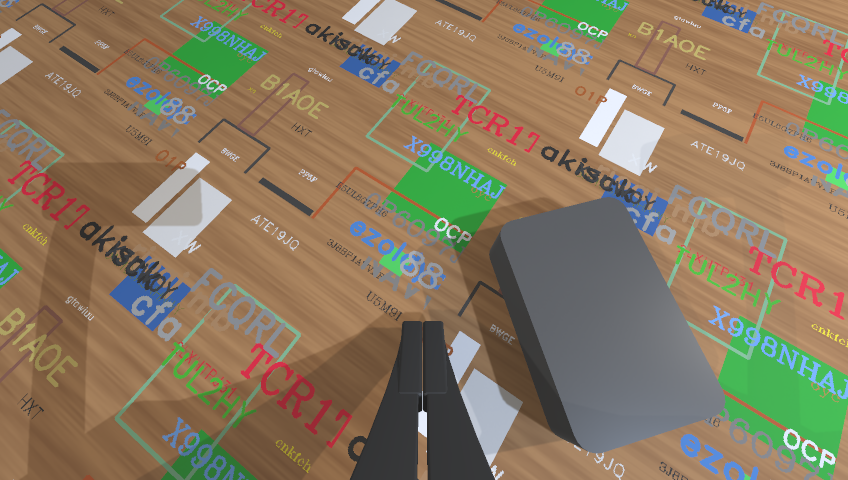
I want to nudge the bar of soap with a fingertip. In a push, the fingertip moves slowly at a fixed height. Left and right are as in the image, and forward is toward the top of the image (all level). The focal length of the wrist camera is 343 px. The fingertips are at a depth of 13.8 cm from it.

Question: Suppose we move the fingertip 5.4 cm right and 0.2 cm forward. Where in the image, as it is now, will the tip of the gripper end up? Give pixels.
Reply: (556, 322)

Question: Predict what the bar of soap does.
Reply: It slides along with almost no turn.

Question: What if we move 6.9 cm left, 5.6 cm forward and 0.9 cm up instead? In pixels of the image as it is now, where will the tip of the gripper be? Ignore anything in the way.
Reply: (265, 194)
